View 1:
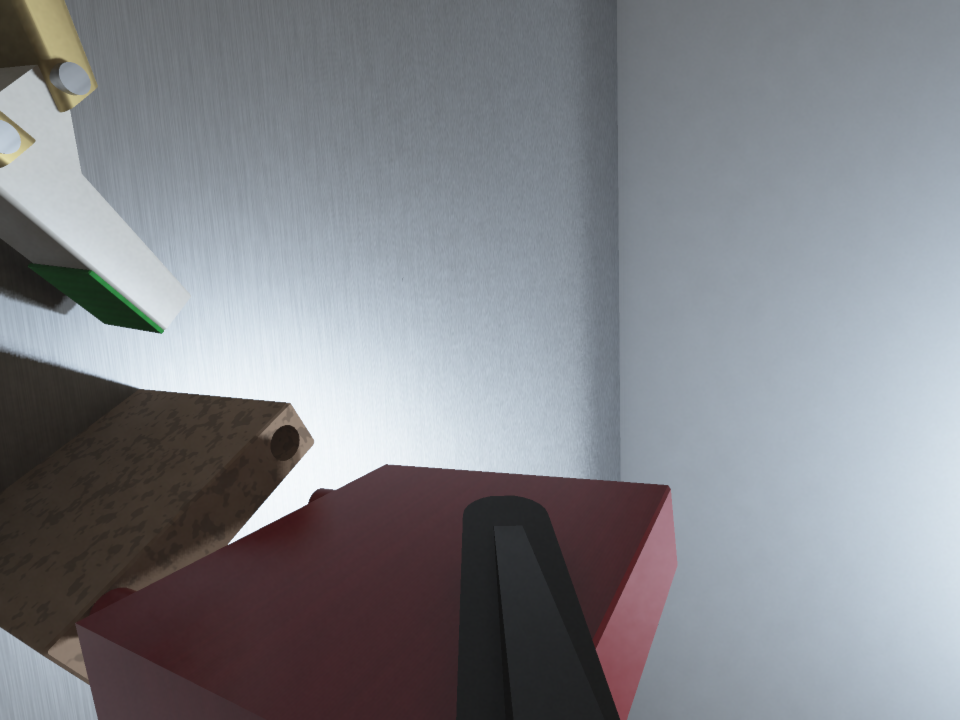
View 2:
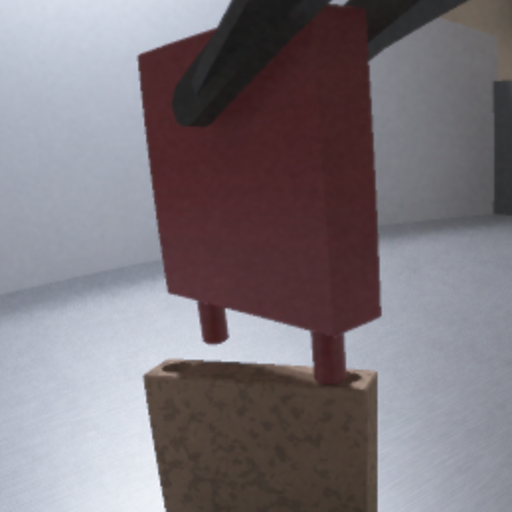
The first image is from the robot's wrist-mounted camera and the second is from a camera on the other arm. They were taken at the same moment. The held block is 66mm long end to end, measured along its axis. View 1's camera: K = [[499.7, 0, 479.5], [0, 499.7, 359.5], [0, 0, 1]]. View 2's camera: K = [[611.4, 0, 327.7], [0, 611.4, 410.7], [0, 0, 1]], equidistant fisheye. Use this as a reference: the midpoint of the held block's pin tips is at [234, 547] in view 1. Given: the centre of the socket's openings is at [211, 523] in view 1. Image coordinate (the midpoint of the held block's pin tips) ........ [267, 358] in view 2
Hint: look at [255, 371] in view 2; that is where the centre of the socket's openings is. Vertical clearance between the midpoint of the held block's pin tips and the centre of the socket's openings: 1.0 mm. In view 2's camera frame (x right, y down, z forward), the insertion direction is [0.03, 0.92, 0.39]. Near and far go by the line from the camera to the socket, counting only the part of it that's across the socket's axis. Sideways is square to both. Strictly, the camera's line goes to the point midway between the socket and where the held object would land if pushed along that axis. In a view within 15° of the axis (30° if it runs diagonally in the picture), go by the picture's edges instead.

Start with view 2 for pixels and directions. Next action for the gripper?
Tilt the held block's back end 2° right and 4° farther from the camera, pivoting on its tip. Twist it 28° counterclockwise, as seen from its back end. Move the held block 3 mm left and 5 mm closer to the camera. Then push it straight in.
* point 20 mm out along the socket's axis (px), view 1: [298, 547]
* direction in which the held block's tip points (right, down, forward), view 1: [-0.85, 0.05, 0.52]
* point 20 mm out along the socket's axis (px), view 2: [248, 273]
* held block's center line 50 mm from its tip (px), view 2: [242, 112]
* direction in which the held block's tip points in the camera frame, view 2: [0.07, 0.88, 0.46]
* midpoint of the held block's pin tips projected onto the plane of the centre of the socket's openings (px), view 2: [267, 362]
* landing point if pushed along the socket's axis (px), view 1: [230, 546]
